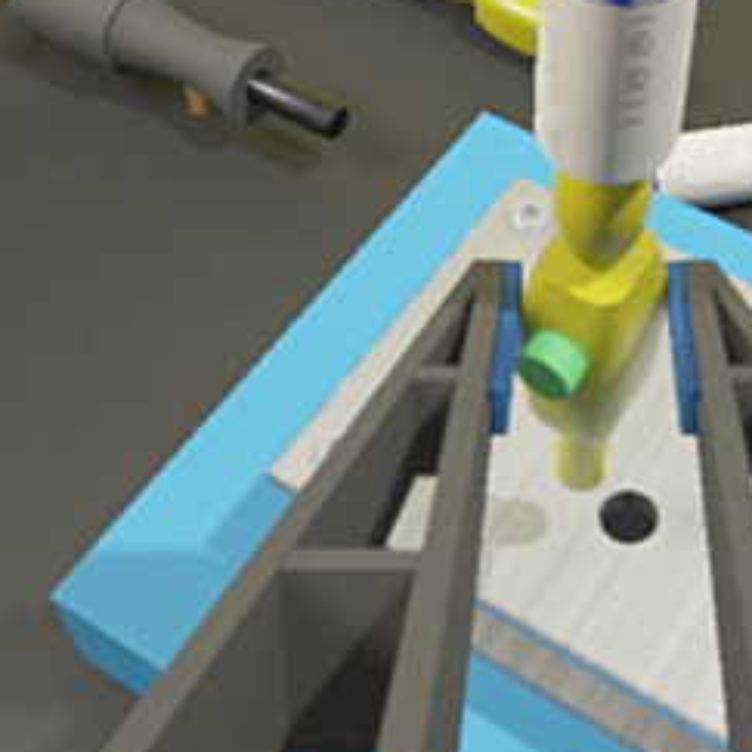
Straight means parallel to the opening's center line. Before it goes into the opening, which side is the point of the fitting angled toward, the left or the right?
It's angled toward the left.

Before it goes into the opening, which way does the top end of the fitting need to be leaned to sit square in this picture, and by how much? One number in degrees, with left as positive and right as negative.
3°

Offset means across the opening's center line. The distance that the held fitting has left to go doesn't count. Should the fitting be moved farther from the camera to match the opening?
Yes

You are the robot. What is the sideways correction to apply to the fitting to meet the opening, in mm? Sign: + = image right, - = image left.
+5.0 mm
